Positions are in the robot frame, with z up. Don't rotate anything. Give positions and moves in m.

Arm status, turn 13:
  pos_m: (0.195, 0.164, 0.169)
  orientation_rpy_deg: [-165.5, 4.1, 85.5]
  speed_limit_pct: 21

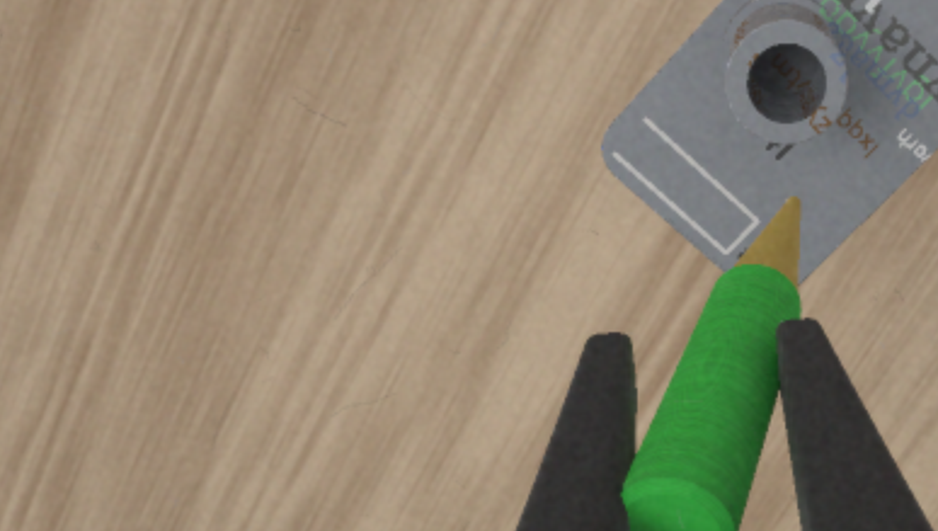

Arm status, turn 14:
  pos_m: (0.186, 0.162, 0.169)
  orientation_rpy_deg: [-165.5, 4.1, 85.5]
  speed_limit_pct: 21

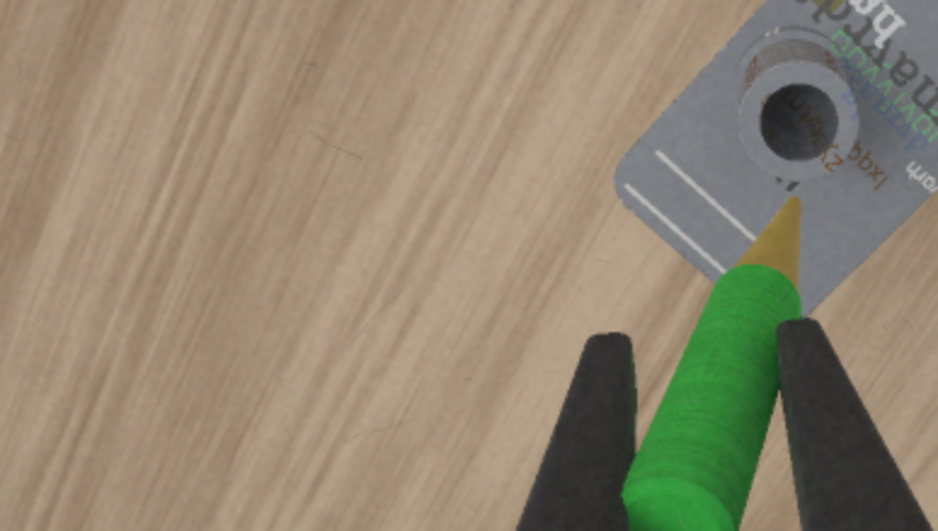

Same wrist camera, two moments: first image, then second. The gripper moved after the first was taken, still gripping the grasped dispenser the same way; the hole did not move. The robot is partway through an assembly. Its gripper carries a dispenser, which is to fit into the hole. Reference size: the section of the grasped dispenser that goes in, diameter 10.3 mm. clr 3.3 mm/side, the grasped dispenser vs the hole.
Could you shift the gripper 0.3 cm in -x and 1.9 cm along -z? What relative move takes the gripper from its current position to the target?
(-0.003, 0.000, -0.019)
